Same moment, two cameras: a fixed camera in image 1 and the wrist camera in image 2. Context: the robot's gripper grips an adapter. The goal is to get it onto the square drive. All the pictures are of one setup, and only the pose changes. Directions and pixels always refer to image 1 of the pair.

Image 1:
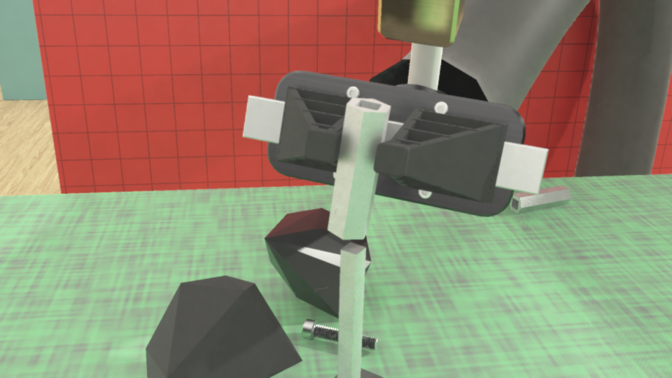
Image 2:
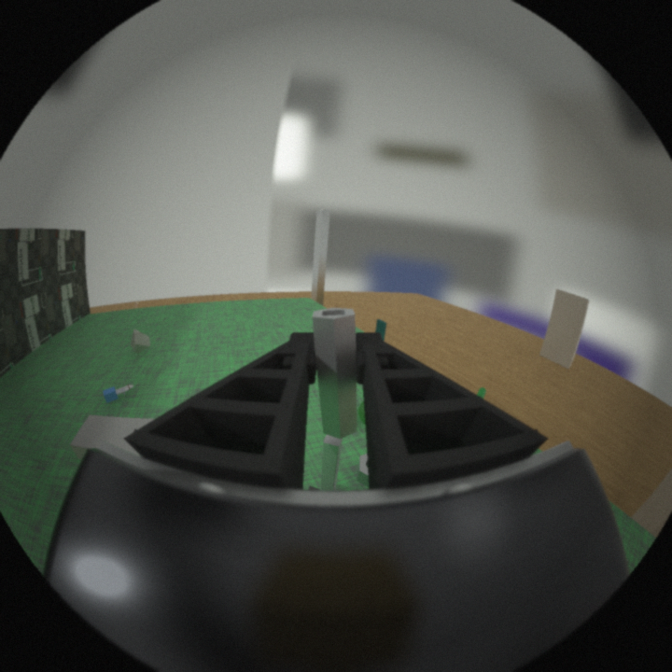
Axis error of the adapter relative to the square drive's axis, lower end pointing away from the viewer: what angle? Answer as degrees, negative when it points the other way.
3

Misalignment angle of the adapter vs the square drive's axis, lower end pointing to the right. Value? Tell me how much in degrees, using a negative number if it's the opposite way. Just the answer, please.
-7

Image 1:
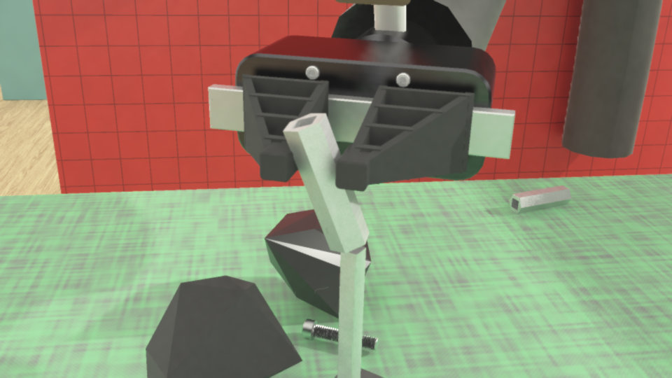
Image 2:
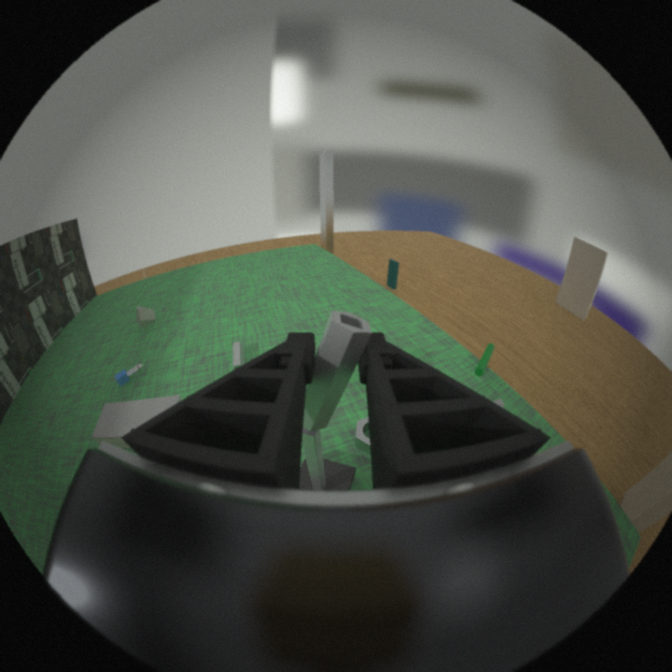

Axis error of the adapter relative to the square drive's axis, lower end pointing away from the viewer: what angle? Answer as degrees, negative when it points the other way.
2

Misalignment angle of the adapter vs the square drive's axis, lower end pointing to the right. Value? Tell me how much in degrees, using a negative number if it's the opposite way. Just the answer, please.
20

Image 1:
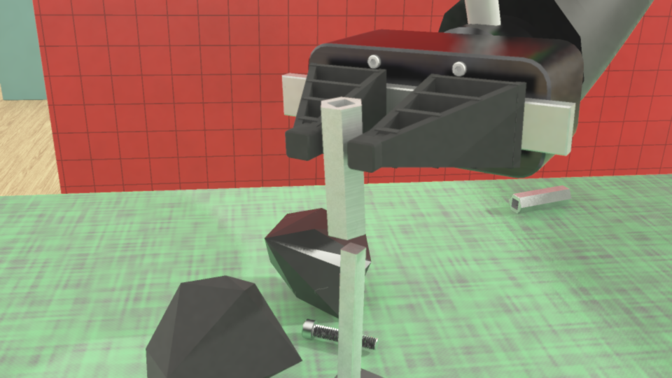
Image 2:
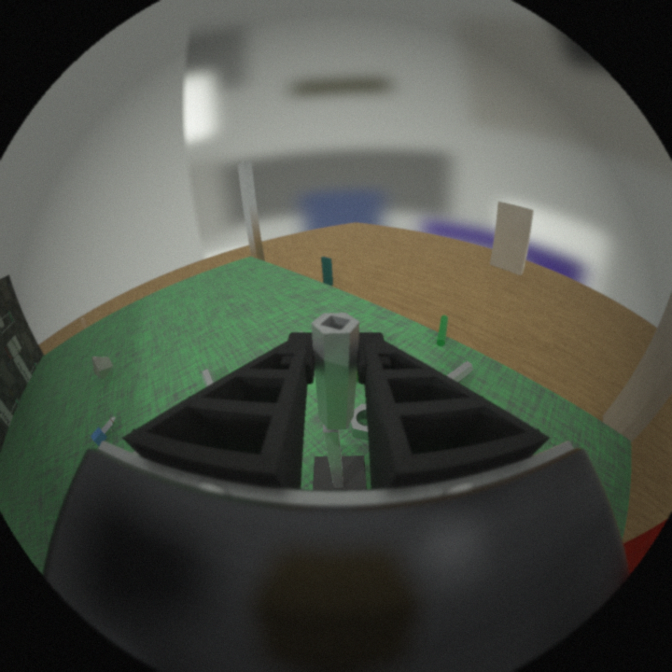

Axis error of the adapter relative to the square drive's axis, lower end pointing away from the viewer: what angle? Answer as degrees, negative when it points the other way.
1

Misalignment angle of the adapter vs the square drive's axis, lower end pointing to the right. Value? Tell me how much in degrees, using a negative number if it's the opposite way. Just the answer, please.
4

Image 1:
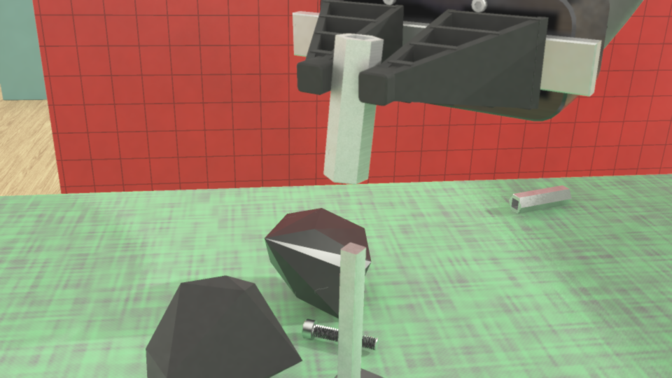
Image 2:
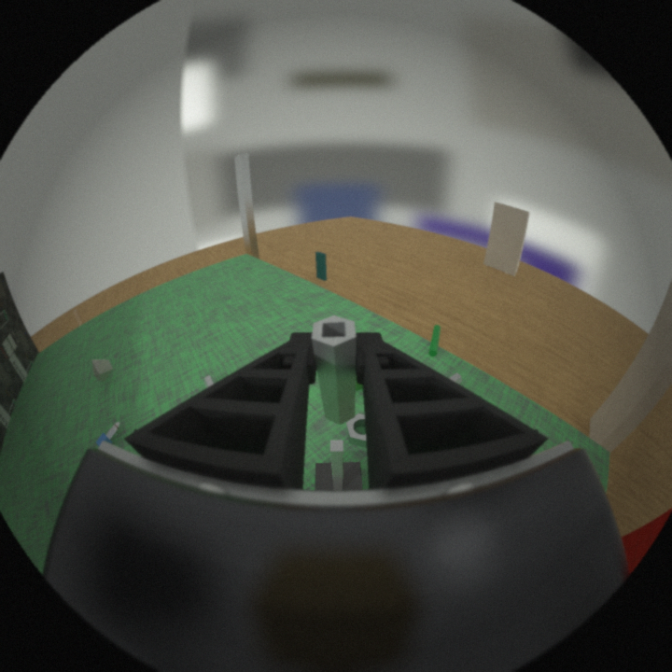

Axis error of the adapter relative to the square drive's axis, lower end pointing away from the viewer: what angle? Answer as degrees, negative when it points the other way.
-2

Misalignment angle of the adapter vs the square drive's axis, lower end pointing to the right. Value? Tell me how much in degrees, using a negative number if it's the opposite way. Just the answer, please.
-4
